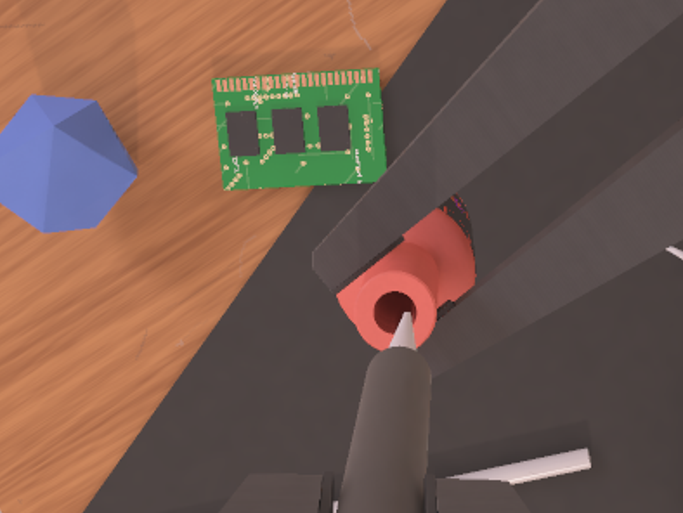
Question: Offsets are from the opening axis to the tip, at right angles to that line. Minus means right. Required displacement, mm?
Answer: 2.4 mm

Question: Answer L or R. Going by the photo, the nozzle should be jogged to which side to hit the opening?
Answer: L

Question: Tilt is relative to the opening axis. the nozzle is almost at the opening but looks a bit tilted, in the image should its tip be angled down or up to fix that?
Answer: its tip should be angled down.

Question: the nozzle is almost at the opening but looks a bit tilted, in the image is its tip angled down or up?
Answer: its tip is angled up.

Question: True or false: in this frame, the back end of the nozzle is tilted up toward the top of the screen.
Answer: False

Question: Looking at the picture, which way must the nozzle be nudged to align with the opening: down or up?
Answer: Down
